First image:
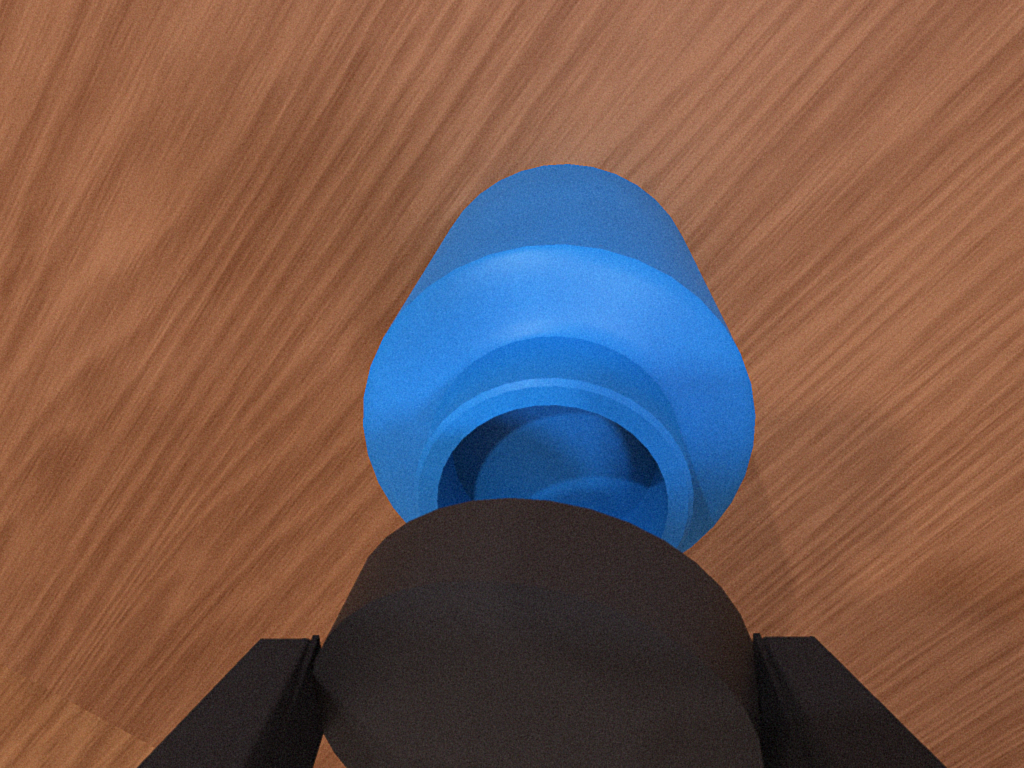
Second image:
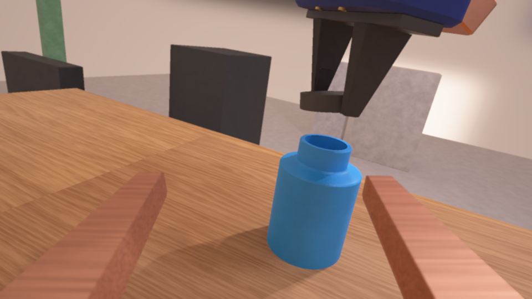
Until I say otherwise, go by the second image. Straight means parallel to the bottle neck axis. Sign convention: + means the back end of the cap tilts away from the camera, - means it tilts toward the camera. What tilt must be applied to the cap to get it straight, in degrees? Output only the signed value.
-4

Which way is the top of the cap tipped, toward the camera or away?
away

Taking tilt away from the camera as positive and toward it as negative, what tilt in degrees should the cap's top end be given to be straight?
-4°

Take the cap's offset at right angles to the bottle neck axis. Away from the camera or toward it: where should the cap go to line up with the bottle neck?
Away from it

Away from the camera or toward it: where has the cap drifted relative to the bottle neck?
Toward it

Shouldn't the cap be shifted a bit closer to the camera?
No

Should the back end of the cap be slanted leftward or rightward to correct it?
It should be slanted rightward.

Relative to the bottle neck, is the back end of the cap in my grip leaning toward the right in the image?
No

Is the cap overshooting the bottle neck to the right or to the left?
left

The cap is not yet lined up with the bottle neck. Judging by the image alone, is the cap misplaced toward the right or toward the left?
Toward the left
